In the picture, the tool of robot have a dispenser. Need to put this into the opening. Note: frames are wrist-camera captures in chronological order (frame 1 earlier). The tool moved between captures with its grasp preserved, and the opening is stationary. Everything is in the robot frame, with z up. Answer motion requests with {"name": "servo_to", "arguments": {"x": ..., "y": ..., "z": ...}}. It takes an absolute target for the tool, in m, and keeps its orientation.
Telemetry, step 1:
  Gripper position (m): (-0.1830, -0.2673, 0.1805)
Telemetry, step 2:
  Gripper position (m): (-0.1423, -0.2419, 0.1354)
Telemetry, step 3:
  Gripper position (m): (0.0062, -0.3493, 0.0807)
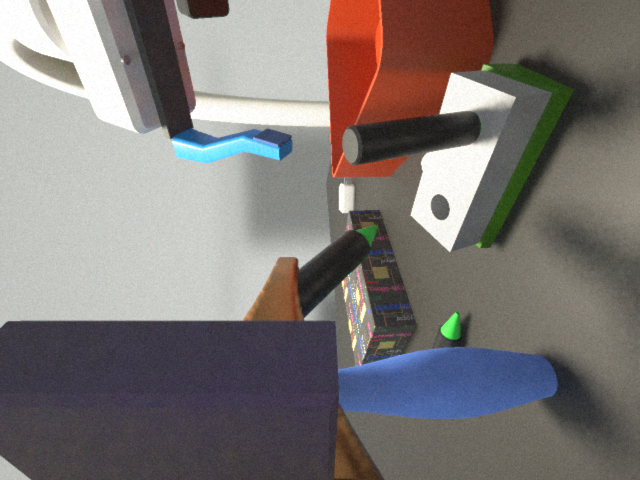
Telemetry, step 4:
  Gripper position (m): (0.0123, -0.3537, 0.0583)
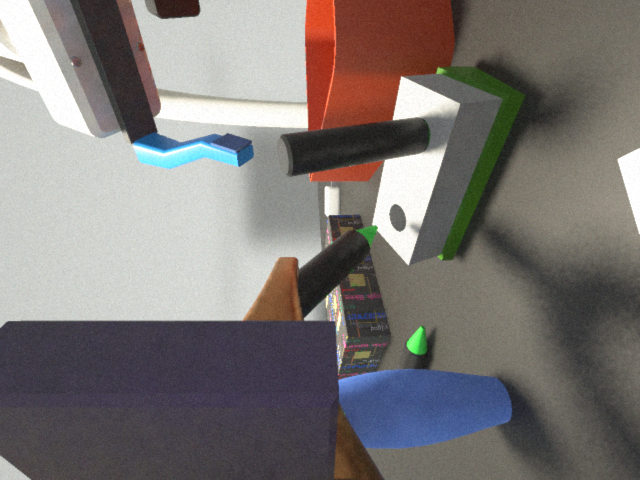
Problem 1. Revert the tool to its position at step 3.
{"name": "servo_to", "arguments": {"x": 0.0062, "y": -0.3493, "z": 0.0807}}
